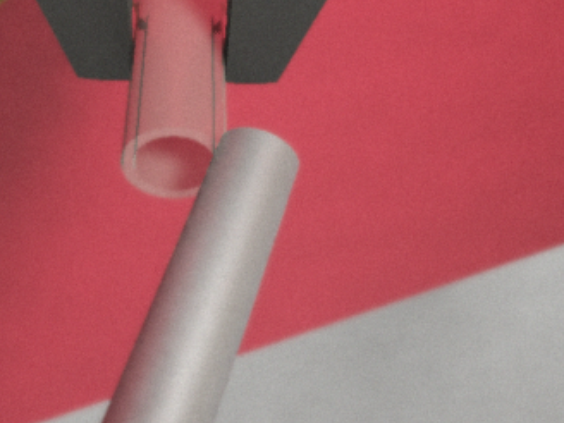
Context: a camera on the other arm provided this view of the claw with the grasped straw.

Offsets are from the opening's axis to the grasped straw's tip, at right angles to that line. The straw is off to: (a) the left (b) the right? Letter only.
b
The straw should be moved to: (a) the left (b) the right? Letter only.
a
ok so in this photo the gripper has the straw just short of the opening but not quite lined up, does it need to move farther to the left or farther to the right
farther to the left
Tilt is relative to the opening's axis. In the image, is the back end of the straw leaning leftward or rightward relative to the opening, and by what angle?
Leftward, 20°
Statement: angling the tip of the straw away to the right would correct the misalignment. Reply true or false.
false
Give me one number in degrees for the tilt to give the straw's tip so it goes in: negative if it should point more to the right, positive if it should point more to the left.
+20°
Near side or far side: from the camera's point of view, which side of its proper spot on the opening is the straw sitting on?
Near side
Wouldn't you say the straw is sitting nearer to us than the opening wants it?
Yes
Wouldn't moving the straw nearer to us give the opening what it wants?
No
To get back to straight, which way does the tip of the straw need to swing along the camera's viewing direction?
Away from the camera
